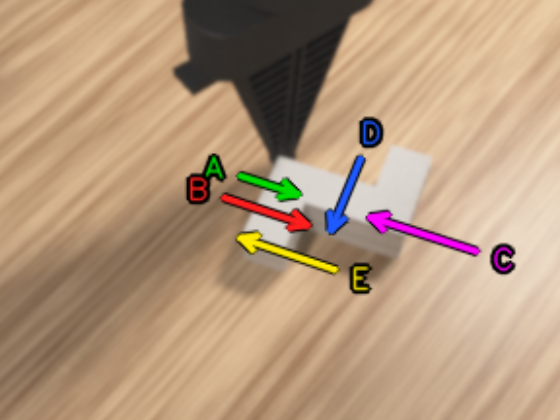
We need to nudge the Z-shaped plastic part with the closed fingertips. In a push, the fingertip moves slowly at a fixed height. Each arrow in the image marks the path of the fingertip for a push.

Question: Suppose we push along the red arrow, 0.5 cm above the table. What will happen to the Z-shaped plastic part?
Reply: It slides, and turns counterclockwise by about 5° (seen from above).
